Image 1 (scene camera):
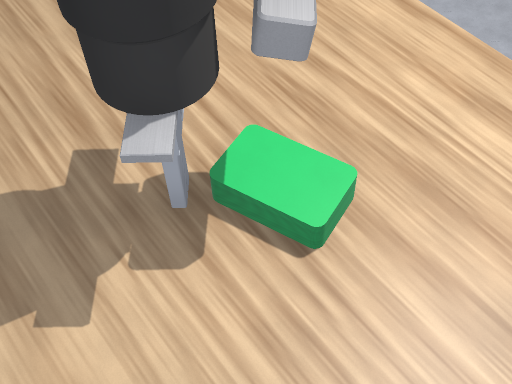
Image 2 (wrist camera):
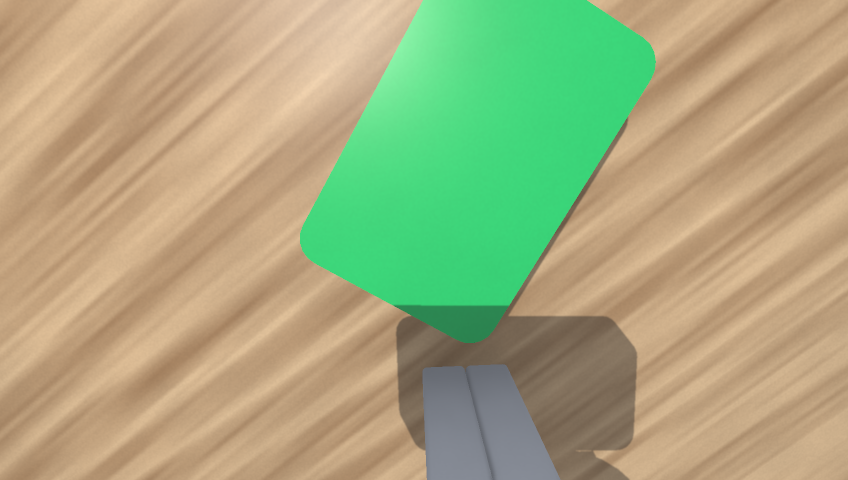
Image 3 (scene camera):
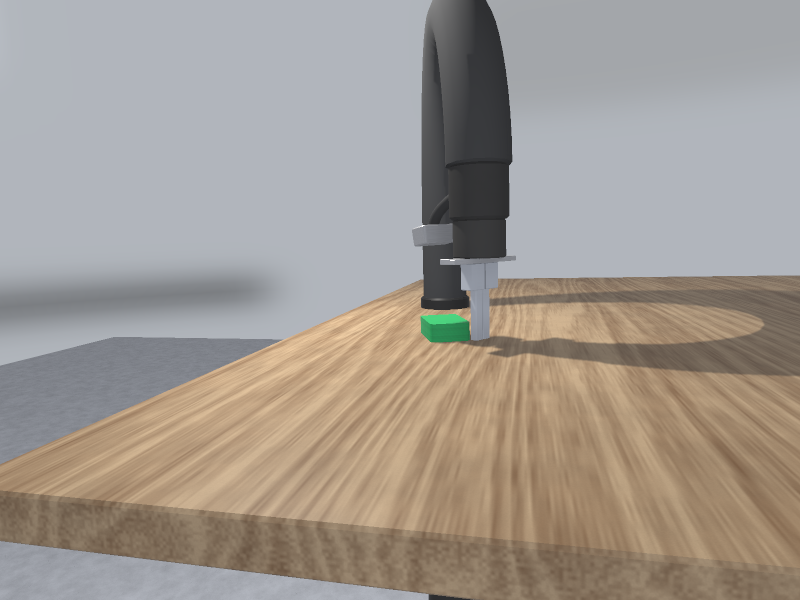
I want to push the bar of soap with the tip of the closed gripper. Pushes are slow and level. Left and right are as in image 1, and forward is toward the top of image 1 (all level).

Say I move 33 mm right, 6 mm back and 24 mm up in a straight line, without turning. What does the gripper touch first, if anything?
The bar of soap
